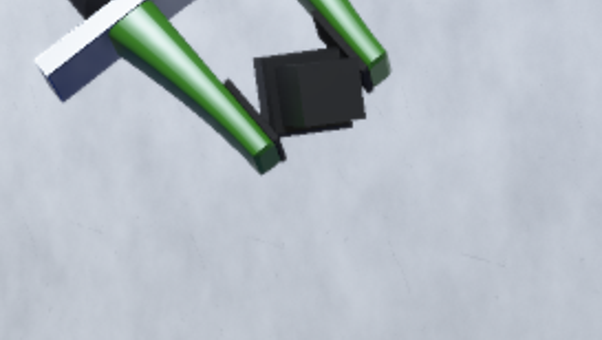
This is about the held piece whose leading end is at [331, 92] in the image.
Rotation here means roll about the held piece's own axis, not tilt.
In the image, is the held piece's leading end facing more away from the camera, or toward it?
Toward

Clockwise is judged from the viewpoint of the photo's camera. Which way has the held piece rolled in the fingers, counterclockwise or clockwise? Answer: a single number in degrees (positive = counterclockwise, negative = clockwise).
-30
